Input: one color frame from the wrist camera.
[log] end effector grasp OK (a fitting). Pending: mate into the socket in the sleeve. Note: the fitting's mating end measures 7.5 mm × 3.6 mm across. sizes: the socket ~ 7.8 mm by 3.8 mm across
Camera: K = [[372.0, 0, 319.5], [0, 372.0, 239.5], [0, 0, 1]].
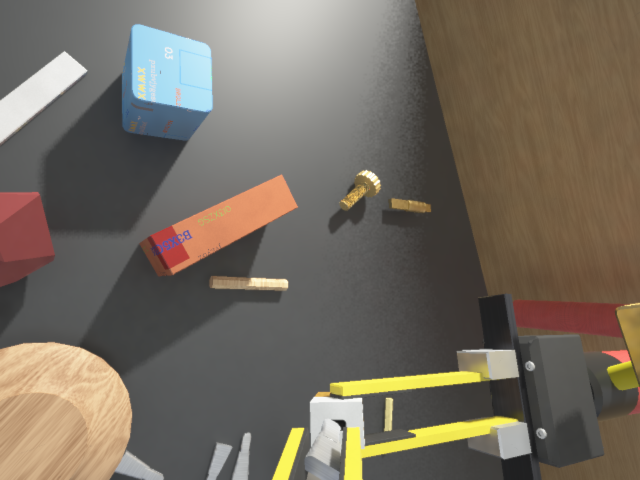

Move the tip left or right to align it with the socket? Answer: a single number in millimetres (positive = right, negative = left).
+1.8
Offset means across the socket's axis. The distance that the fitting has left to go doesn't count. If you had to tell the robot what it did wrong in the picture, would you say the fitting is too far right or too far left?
I'd say it's too far left.
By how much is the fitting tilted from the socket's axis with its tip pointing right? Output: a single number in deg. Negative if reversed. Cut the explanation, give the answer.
0
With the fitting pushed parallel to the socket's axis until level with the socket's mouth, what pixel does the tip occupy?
[332, 421]
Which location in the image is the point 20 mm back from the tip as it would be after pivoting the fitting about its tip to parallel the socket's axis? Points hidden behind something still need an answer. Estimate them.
[327, 435]
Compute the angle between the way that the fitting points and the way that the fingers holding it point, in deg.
0 degrees
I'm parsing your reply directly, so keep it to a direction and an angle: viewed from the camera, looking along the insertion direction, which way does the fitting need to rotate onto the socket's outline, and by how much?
counterclockwise 31°
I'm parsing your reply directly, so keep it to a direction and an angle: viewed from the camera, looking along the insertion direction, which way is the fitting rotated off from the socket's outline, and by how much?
clockwise 31°
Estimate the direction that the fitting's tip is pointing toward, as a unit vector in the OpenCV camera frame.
[0.10, 0.06, 0.99]
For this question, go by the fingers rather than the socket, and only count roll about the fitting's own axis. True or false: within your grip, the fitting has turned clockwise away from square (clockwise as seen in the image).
True
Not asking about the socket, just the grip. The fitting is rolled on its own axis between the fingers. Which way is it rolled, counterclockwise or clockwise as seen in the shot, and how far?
Clockwise, 31°
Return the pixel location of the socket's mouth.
[336, 425]
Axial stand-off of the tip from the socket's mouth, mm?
Unclear when looking along the axis: about 1 to 19 mm. A side view would settle it.
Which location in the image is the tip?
[331, 423]
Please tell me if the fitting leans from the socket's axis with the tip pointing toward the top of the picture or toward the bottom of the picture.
up
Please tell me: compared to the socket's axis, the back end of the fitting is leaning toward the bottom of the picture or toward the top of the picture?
down
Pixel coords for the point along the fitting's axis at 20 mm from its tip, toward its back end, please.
[327, 447]
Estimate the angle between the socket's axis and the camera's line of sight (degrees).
12 degrees
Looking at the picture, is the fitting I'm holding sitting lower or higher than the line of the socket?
higher
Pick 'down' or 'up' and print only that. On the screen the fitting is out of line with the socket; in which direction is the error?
up
